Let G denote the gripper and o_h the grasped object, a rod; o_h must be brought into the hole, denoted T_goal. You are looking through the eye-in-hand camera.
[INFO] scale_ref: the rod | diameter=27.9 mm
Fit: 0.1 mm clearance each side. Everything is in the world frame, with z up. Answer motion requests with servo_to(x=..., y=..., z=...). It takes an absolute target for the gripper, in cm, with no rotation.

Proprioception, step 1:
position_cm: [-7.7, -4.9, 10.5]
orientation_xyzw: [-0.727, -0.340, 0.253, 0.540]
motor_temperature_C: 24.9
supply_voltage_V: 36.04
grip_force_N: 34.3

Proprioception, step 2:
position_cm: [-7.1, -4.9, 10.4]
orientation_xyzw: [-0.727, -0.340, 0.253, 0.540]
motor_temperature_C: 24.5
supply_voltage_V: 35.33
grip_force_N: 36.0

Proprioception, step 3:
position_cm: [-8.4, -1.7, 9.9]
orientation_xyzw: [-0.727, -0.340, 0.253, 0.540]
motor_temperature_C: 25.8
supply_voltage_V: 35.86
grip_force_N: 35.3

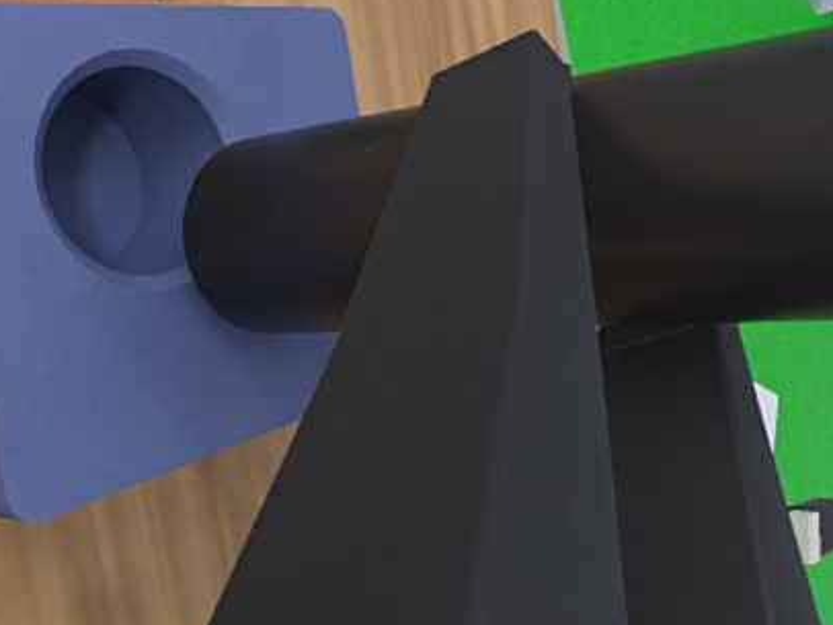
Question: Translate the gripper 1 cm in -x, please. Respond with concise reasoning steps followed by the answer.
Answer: Now at [-8.4, -1.7, 9.9]
Move by [-1.0, 0.0, 0.0]
x: -8.4 - 1.0 = -9.4
y: -1.7 + 0.0 = -1.7
z: 9.9 + 0.0 = 9.9
Answer: servo_to(x=-9.4, y=-1.7, z=9.9)

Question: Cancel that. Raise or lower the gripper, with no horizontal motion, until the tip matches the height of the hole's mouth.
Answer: servo_to(x=-8.4, y=-1.7, z=9.7)

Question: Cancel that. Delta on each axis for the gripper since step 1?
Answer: [-0.7, 3.2, -0.6]
